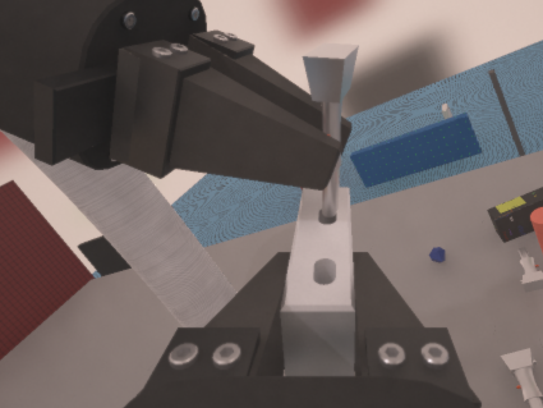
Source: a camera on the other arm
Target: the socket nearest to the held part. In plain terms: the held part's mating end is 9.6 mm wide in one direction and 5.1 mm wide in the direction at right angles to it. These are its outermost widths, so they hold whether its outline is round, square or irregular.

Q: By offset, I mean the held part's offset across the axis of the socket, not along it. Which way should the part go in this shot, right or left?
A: It should go left.
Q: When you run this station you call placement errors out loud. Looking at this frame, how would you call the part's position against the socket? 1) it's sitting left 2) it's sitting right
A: 2
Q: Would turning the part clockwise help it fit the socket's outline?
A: No.
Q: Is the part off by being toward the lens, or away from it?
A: Away from the lens, 3.2 mm.
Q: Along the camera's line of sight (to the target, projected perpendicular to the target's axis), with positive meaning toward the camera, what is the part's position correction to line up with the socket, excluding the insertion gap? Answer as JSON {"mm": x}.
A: {"mm": 3.2}
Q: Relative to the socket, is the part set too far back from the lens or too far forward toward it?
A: Too far back from the lens, 3.2 mm.
